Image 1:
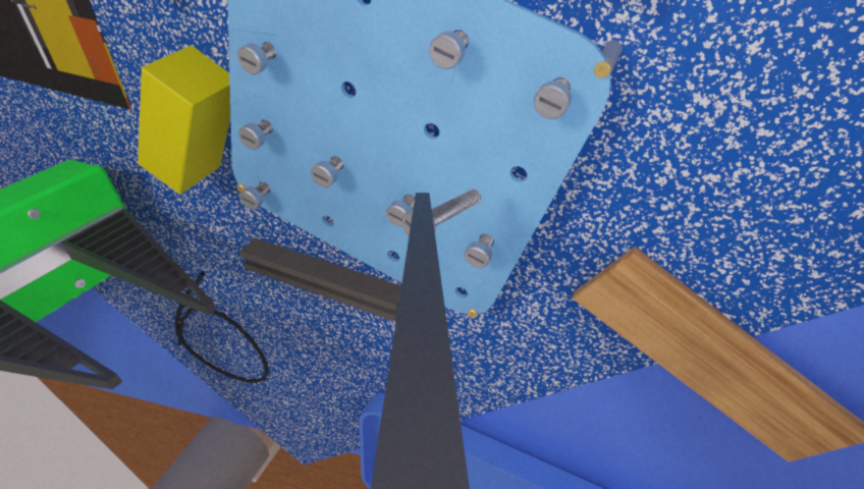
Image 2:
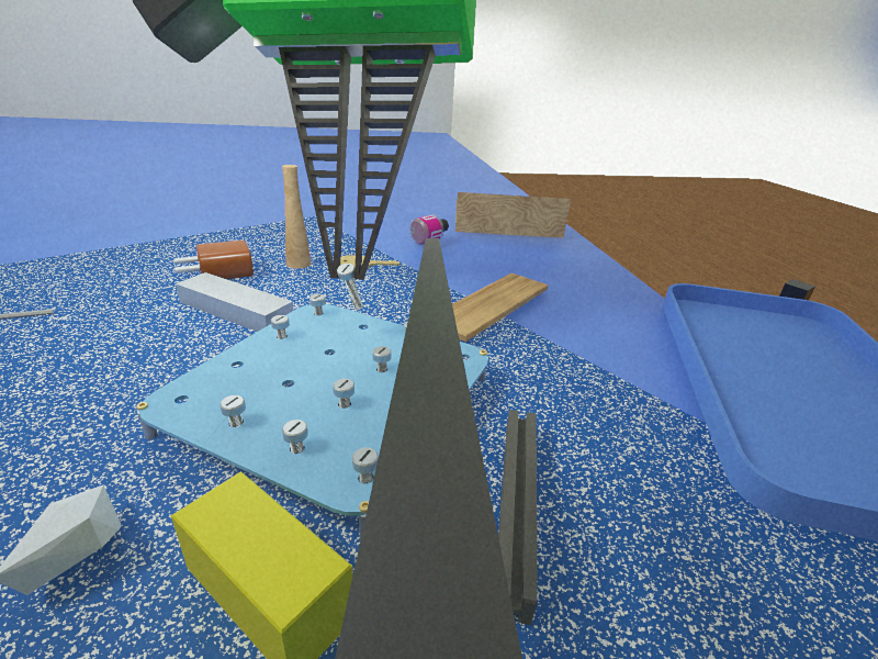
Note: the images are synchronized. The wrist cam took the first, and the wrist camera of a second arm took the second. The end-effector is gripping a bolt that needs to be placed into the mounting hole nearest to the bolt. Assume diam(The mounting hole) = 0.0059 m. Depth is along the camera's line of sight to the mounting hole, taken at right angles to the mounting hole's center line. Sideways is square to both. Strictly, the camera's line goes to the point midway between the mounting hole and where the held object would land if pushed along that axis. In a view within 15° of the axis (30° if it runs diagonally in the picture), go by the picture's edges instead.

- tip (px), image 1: [475, 196]
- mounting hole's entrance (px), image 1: [518, 174]
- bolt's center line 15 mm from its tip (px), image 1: [443, 212]
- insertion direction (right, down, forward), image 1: [0.41, -0.59, 0.70]
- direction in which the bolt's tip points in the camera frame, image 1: [0.68, -0.38, 0.63]
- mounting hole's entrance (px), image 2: [363, 326]
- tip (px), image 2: [358, 307]
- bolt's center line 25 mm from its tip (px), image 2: [347, 272]
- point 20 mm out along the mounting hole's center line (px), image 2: [362, 296]
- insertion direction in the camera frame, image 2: [-0.06, 0.87, 0.48]
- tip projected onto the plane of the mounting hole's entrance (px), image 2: [359, 333]
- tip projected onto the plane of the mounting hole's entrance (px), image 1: [493, 168]
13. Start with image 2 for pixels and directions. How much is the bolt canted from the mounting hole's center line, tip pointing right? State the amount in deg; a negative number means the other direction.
12
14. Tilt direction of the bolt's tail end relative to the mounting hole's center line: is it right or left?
left
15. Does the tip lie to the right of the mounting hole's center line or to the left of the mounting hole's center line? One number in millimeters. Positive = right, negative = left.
-2.5
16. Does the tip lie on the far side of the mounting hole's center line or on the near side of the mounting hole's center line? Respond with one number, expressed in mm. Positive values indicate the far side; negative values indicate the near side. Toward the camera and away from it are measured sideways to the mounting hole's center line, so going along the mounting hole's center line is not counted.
-8.2
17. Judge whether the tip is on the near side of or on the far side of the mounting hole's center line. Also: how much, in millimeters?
near side, 8.2 mm
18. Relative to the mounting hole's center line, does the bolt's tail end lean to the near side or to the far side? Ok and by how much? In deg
near side, 16 deg
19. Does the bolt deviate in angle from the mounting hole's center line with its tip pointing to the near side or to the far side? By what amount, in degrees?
far side, 16 deg
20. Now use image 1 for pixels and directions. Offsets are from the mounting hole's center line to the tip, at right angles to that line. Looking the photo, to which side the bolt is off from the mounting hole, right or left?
Left
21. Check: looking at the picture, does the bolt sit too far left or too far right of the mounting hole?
Too far left
